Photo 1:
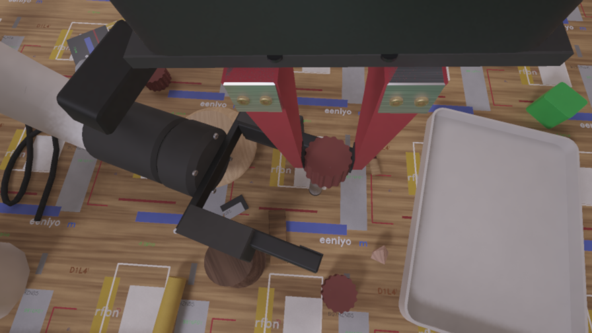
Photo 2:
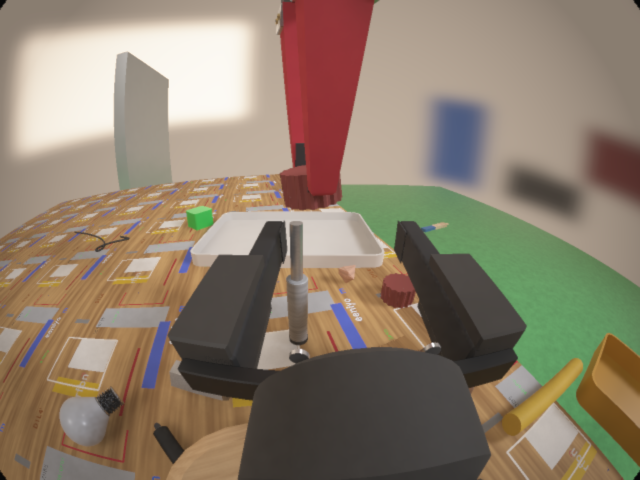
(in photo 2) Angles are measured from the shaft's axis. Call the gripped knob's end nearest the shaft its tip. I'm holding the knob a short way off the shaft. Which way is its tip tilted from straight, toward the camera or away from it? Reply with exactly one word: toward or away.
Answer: away
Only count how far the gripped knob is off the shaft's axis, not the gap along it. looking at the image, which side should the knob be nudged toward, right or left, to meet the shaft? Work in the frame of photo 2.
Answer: left
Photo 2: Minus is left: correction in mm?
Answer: -9.3 mm
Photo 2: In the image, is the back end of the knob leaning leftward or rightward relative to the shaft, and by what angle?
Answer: Leftward, 8°
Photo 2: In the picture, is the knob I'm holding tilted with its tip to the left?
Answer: No
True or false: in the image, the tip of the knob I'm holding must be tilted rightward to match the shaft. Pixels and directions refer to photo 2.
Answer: False
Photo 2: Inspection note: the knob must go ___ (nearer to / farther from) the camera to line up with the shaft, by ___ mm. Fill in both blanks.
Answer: Nearer to, 5.2 mm
